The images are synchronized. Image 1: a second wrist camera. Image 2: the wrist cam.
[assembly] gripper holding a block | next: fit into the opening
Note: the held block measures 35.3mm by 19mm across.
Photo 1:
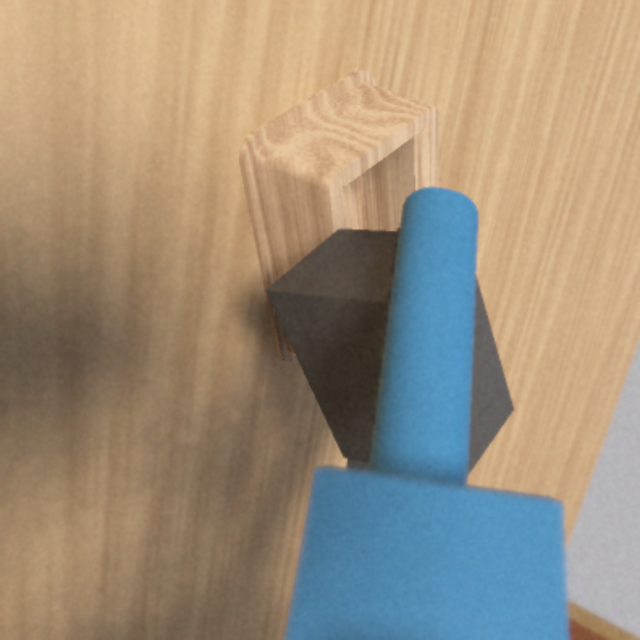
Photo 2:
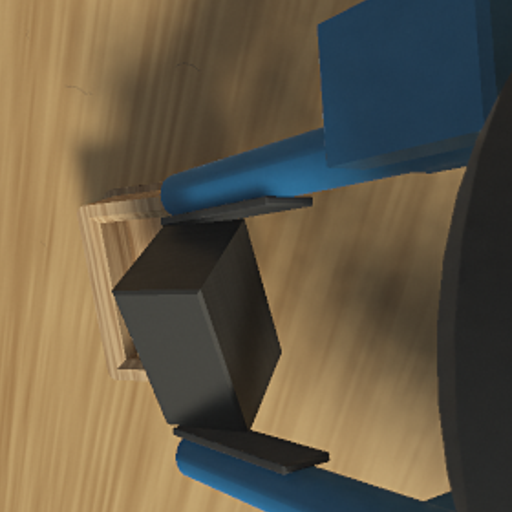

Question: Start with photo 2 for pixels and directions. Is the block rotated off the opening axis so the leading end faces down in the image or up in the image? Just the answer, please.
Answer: up

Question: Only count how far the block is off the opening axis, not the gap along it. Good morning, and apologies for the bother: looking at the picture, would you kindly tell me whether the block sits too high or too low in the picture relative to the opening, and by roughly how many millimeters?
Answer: Too high, by 7.0 mm
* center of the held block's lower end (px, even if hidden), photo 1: x=338, y=346
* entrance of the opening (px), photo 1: x=393, y=251
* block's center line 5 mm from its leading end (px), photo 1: x=361, y=349
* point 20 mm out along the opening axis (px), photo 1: x=482, y=289
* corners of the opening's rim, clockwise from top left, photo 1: x=351, y=192, x=423, y=139, x=425, y=296, x=365, y=354
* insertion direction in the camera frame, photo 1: [-0.87, -0.39, 0.30]
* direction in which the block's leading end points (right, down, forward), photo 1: [-0.87, -0.12, 0.48]
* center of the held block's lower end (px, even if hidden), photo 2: x=225, y=288
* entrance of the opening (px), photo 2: x=144, y=293
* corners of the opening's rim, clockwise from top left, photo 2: x=95, y=224, x=170, y=217, x=194, y=364, x=122, y=362
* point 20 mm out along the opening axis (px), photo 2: x=103, y=320
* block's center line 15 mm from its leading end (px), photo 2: x=201, y=329
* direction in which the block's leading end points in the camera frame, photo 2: [0.42, -0.54, 0.73]
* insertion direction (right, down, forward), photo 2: [0.45, -0.24, 0.86]
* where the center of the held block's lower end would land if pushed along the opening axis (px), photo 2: x=234, y=280
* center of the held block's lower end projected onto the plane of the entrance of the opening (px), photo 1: x=311, y=333
